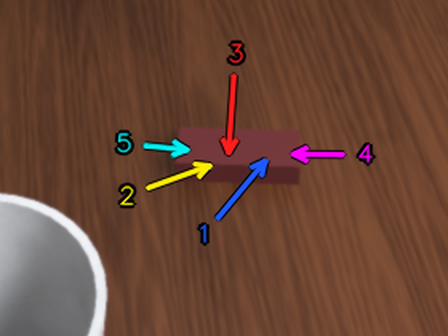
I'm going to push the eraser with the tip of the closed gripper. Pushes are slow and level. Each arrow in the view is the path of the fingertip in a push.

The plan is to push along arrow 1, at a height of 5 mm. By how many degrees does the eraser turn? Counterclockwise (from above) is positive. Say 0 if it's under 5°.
24
